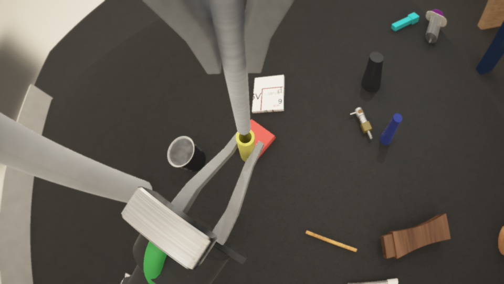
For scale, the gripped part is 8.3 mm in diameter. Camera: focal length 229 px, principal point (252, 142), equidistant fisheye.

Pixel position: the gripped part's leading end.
(244, 135)
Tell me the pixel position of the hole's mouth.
(245, 137)
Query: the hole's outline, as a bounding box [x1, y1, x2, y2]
[238, 130, 251, 143]
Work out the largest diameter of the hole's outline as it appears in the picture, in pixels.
13 px
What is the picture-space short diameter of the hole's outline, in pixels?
12 px
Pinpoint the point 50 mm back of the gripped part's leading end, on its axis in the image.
(240, 101)
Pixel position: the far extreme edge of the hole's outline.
(244, 130)
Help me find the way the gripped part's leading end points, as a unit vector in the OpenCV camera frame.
[0.01, 0.27, 0.96]
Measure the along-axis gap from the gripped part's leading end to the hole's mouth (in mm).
3.6 mm
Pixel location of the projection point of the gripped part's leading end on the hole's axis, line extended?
(244, 135)
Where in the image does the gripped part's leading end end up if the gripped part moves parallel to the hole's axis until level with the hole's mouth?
(245, 136)
